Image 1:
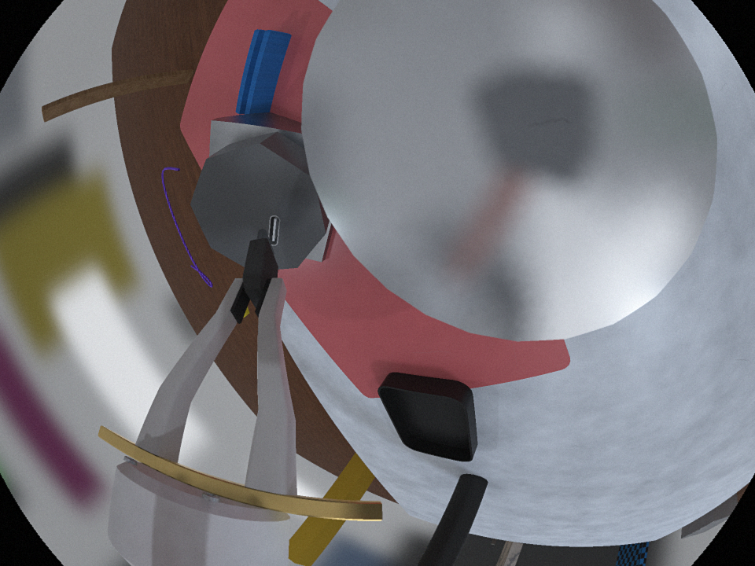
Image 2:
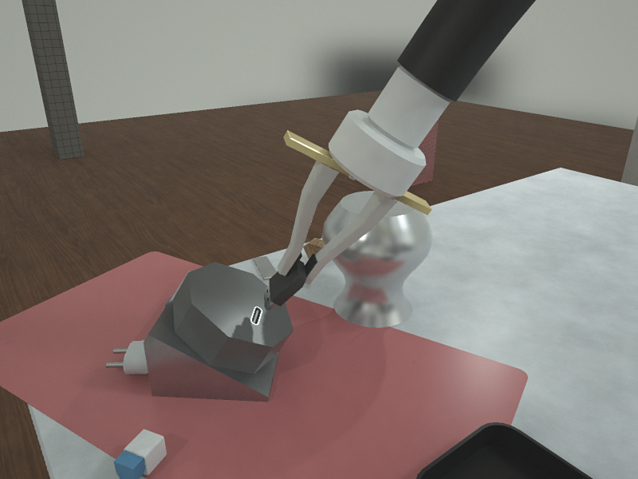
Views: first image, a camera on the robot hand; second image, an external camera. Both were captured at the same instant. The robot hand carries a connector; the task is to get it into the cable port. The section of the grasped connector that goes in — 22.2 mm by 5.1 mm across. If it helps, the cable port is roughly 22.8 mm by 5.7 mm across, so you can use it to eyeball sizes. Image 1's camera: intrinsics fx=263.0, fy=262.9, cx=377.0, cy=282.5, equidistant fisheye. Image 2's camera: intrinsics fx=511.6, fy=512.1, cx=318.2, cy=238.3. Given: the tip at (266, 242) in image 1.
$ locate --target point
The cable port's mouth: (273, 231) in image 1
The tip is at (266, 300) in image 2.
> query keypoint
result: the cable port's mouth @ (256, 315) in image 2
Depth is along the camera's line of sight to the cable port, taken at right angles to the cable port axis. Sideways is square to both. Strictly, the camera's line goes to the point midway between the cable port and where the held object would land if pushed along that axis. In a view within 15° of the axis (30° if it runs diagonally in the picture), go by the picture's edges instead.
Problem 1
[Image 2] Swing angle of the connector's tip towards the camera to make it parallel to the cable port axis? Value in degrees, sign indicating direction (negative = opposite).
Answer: 3
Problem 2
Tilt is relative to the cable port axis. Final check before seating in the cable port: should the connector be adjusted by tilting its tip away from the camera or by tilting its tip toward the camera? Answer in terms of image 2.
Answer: It should be adjusted by tilting its tip 3° toward the camera.
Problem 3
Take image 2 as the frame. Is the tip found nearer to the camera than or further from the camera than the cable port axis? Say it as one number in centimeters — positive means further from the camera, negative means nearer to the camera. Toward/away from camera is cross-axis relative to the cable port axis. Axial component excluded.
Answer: 0.2
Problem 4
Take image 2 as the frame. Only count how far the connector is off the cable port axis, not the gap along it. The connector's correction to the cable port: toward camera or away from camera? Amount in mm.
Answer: Toward camera, 2 mm.
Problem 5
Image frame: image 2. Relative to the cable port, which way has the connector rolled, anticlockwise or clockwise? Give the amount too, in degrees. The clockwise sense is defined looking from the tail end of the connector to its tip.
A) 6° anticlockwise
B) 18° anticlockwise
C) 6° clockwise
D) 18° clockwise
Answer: B
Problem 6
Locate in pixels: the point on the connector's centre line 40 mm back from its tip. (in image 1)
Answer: (259, 296)
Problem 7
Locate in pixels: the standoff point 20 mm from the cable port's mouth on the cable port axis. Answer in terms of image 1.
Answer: (264, 249)
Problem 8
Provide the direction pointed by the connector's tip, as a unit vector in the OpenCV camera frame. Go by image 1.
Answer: [-0.18, -0.78, 0.60]
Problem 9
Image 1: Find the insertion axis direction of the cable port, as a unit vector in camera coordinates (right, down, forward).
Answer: [-0.01, -0.70, 0.72]
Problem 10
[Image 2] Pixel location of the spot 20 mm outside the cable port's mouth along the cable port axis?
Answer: (268, 297)
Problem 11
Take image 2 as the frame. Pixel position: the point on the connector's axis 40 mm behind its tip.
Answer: (299, 270)
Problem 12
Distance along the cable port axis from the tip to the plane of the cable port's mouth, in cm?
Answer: 1.6 cm
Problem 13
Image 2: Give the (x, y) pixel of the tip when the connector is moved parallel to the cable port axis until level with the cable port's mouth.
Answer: (257, 314)
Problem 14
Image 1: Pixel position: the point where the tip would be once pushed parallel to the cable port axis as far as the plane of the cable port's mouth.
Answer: (274, 228)
